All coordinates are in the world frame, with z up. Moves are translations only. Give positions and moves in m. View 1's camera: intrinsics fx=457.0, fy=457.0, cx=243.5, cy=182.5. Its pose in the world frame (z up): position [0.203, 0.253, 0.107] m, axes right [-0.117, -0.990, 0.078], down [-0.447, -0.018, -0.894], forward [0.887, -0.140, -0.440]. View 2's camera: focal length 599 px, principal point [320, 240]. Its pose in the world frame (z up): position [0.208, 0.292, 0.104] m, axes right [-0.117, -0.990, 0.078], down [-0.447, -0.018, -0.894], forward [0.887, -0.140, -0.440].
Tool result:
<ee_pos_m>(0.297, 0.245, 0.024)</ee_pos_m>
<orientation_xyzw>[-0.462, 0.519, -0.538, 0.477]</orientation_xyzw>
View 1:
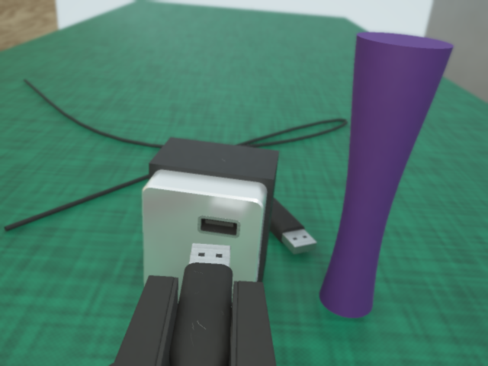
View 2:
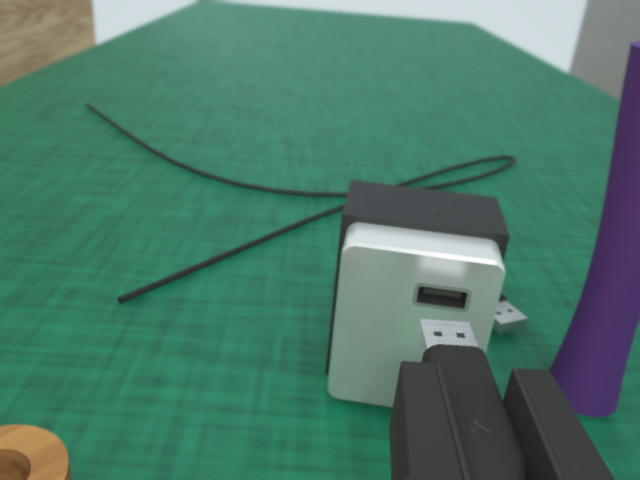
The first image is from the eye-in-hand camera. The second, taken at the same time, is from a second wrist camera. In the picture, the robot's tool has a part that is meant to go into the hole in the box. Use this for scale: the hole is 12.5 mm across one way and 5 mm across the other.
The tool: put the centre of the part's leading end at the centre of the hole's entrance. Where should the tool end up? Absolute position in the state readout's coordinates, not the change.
(0.309, 0.242, 0.025)
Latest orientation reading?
[-0.462, 0.519, -0.538, 0.477]
